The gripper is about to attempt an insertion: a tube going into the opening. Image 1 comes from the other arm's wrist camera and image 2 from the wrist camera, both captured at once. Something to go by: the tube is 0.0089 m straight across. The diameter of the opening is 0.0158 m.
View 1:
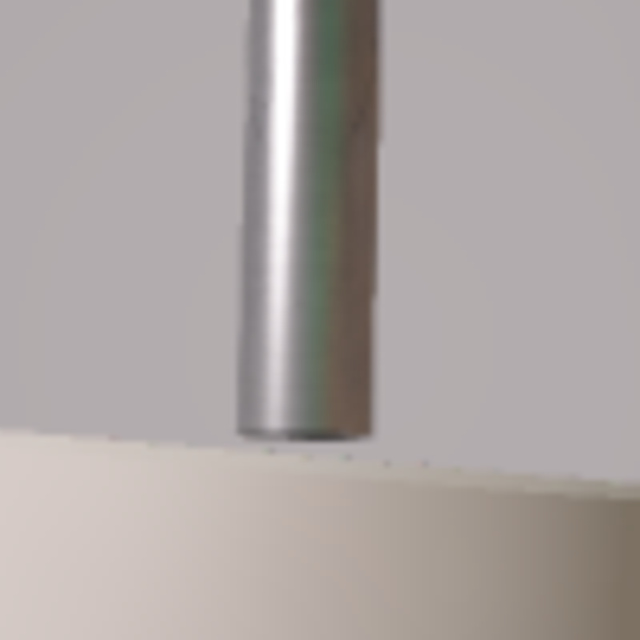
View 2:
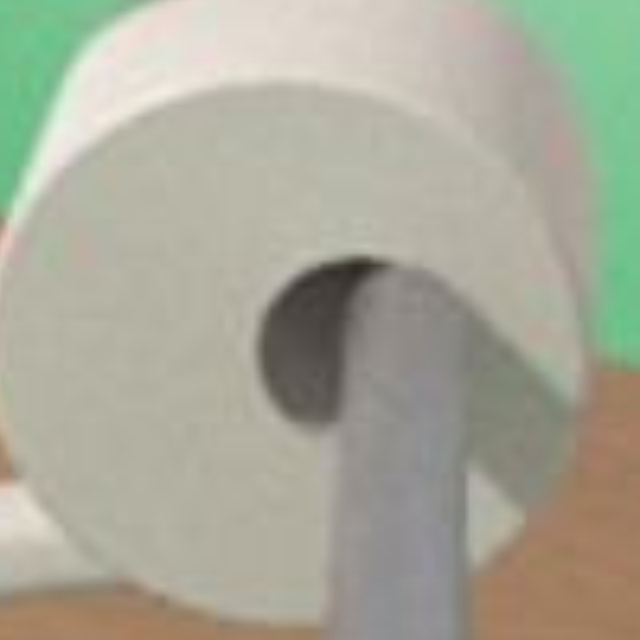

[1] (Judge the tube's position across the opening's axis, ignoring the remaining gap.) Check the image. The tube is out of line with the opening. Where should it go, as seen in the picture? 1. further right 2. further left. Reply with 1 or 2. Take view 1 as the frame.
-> 1
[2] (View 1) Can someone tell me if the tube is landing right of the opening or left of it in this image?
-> It's landing left of it.
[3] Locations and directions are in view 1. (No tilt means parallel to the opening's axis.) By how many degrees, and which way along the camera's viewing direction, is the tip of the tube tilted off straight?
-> 3° toward the camera
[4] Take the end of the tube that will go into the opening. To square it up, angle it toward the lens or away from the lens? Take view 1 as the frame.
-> Away from the lens
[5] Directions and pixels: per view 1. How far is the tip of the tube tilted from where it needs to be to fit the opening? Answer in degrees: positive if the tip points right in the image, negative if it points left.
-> +3°
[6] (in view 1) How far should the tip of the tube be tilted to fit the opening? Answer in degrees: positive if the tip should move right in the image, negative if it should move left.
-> -3°
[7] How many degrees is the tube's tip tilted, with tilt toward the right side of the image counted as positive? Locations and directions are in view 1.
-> 3°
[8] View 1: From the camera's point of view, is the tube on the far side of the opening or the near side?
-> The far side
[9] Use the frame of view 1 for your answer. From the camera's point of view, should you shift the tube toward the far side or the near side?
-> The near side
